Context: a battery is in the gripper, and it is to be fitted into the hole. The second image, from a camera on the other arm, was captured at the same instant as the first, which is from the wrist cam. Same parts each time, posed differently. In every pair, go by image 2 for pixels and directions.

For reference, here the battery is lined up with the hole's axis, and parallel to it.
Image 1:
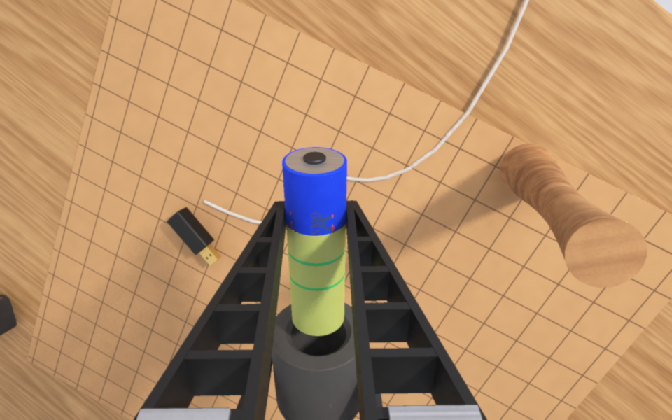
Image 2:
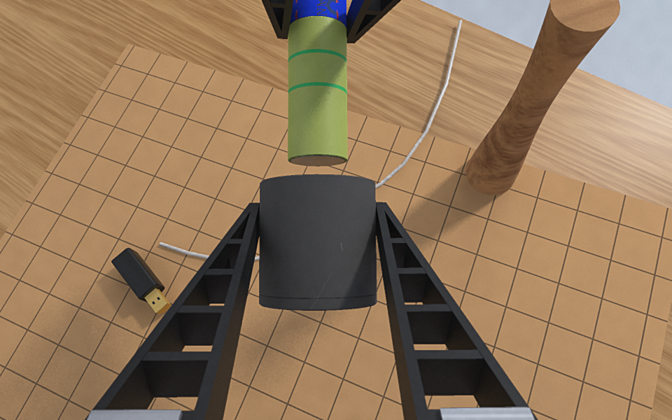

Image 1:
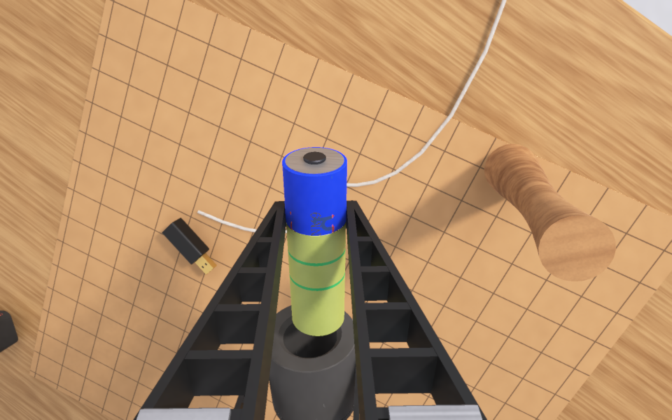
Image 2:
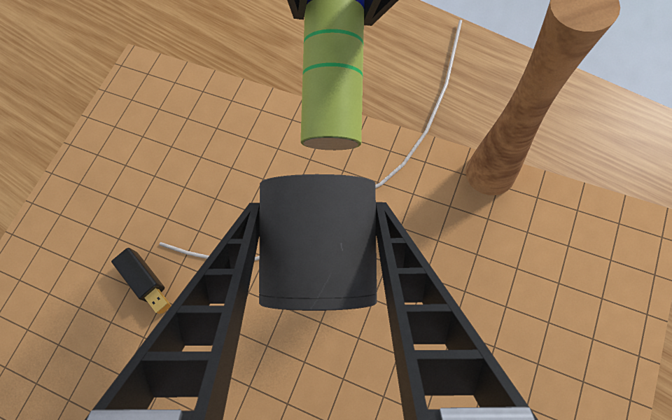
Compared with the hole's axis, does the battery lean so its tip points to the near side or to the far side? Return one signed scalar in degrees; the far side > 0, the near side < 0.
0
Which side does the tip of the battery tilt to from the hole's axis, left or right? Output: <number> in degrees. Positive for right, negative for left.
-2
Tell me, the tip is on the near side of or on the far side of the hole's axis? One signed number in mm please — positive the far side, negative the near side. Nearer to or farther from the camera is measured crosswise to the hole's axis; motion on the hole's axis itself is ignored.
-3.1
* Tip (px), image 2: x=330, y=144
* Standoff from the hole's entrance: 13.1 mm

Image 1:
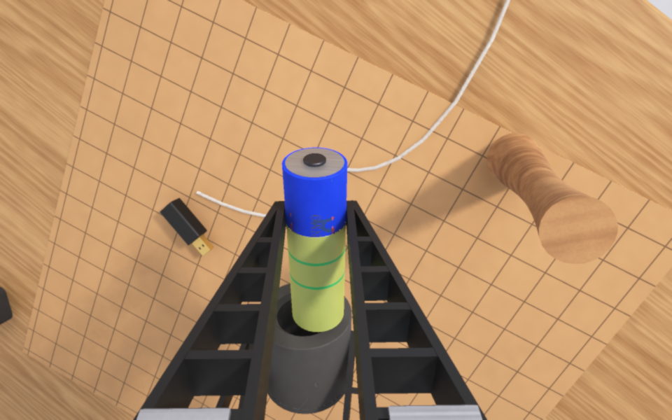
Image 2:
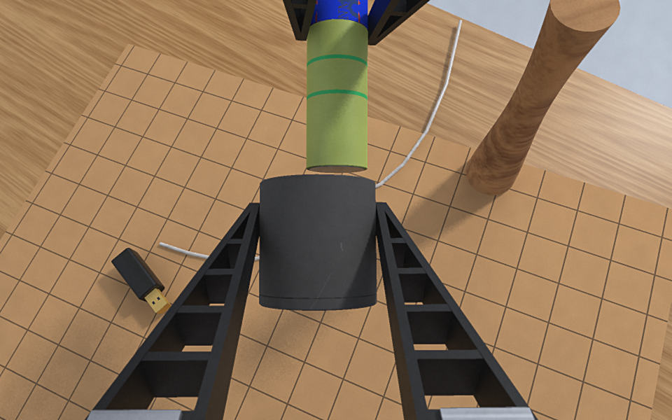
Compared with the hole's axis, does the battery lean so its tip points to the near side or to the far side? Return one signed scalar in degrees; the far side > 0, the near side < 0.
3
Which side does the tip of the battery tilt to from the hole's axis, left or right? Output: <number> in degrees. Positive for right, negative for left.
-1
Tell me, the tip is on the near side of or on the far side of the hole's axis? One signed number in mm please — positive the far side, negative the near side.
-3.4
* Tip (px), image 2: x=336, y=169
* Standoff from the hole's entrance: 4.1 mm

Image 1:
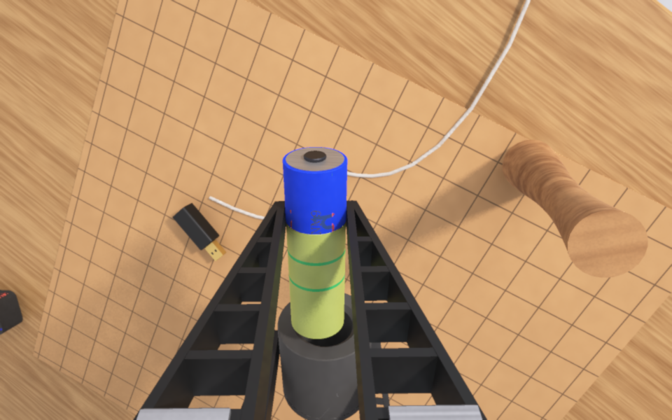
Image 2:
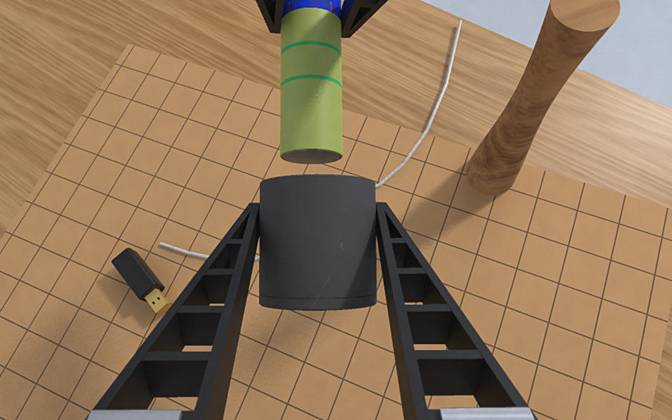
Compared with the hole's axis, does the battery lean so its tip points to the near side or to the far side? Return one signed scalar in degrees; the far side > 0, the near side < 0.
-2
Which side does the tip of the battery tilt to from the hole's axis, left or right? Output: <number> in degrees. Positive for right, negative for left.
0
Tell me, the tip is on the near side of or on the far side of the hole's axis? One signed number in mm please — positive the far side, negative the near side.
-6.8
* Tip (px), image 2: x=311, y=157
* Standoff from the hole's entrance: 7.7 mm

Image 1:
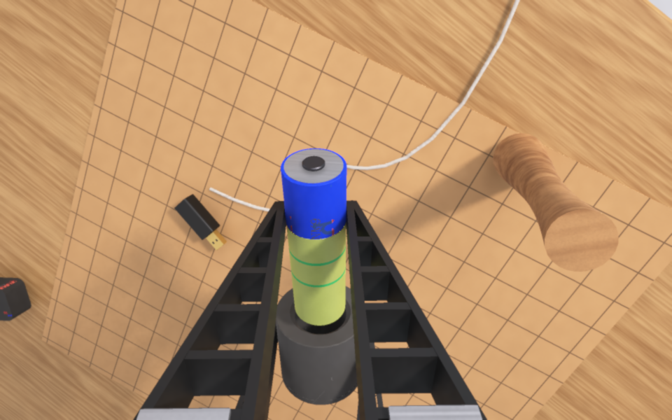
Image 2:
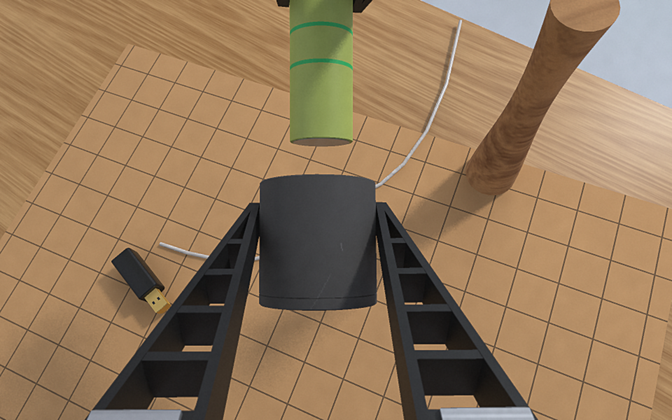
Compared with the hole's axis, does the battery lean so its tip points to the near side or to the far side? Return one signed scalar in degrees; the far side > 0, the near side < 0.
5
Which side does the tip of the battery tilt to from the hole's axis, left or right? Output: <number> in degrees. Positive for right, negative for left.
0
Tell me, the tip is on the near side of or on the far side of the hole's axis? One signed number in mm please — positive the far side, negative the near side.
-8.2
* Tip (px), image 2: x=321, y=142
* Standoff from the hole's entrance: 12.4 mm

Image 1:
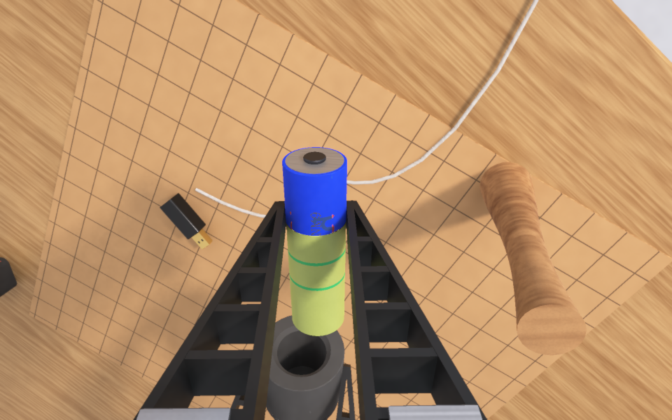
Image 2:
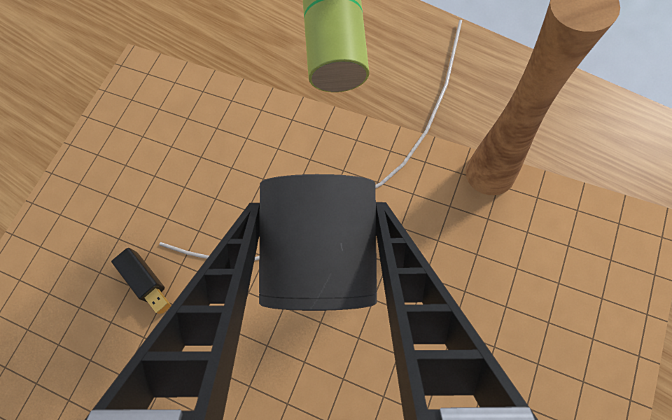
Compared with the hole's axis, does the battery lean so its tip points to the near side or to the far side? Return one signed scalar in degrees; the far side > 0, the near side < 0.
-10
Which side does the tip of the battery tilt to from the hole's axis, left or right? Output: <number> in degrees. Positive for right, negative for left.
4
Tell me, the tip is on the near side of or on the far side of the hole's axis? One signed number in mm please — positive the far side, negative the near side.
-5.1
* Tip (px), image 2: x=339, y=77
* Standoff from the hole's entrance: 36.0 mm
